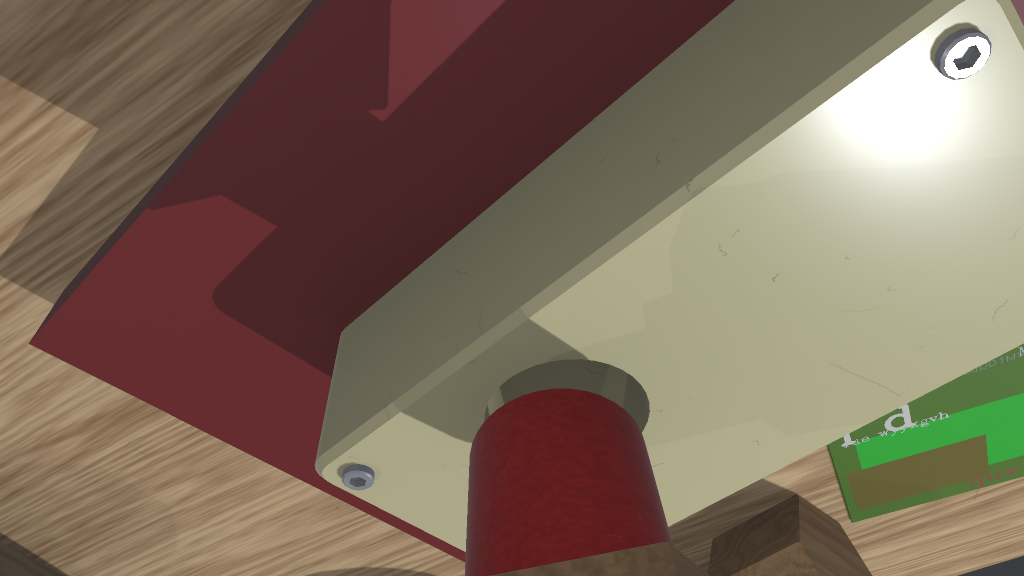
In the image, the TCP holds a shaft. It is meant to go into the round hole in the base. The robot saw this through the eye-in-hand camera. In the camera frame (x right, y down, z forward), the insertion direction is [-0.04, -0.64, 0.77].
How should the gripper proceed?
Swing the shaft's tail end 11° further from the camera, pivoting on its tip. Shift the shaft 2 mm to the right and 1 mm further from the camera. Then guide it straight in.

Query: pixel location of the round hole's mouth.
(567, 417)

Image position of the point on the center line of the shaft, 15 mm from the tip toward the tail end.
(567, 542)

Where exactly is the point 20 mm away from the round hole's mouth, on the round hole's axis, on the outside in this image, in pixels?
(584, 556)

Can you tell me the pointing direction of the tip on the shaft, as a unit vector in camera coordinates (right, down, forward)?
[-0.02, -0.47, 0.88]

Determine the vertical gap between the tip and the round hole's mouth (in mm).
6 mm

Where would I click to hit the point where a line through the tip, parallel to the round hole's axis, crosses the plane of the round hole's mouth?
(552, 412)

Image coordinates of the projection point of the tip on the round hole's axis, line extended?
(571, 454)
